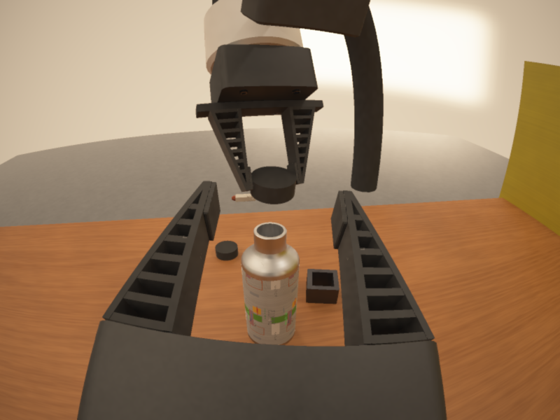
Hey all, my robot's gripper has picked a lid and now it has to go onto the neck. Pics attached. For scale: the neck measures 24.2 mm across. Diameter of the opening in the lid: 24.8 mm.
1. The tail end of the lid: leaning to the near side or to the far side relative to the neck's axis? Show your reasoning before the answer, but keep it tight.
If it were straight, the lid would be seen about 67° from end-on
It's seen about 58° from end-on
Its tail end leans 67 - 58 = 9° to the near side, so its leading end points to the far side
So: near side
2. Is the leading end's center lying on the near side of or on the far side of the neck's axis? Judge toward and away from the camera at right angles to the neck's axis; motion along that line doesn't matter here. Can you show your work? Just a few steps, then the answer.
Leading end at [272, 192], neck at [270, 230]
Gap along the axis ≈ 31.9 mm
Pushed straight on, it lands at [272, 232]
Its miss has a component of 2.9 px to the near side
Scale that way ≈ 0.71 px/mm
Offset = 2.9 / 0.71 = 4.1 mm
So: near side
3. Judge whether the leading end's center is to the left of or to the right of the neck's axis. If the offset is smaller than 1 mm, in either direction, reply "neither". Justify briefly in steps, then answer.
Leading end at [272, 192], neck at [270, 230]
Gap along the axis ≈ 31.9 mm
Pushed straight on, it lands at [272, 232]
Its miss has a component of 2.2 px right
Scale that way ≈ 1.38 px/mm
Offset = 2.2 / 1.38 = 1.6 mm
So: right
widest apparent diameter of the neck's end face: 32 px
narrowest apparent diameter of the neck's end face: 16 px
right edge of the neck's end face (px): [285, 230]
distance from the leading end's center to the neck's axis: 4.4 mm
